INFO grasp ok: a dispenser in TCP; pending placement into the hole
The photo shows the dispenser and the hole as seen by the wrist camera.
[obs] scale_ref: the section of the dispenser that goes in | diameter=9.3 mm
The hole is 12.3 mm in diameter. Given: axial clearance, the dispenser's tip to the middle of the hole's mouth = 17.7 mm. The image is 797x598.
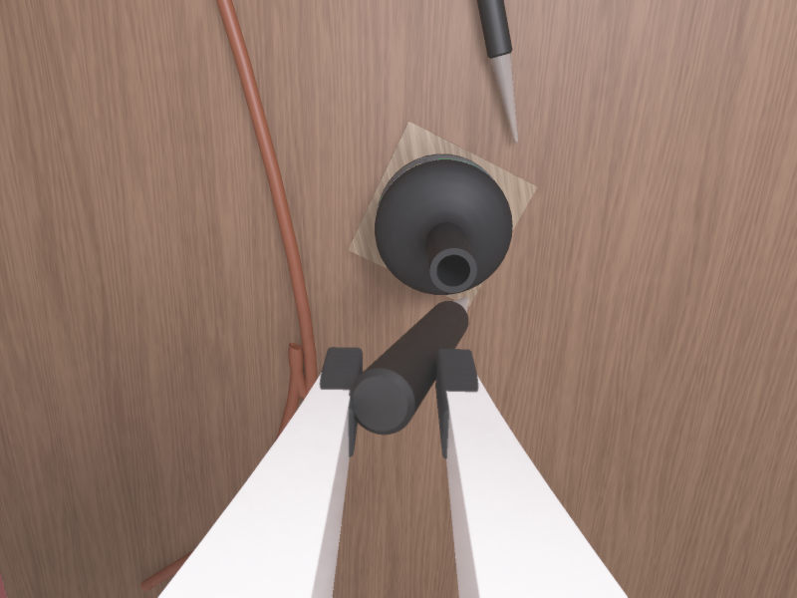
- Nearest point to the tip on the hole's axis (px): [457, 287]
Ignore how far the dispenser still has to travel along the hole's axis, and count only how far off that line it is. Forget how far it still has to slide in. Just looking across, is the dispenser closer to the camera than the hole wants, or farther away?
farther away
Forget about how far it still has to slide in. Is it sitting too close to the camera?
No
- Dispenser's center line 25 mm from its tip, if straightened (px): [474, 329]
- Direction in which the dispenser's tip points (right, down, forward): [0.23, -0.15, 0.96]
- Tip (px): [466, 299]
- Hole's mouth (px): [453, 270]
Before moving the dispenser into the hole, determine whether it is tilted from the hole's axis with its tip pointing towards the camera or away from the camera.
Away
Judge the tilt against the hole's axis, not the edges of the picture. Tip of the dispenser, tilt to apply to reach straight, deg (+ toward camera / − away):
15°
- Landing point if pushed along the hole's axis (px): [461, 282]
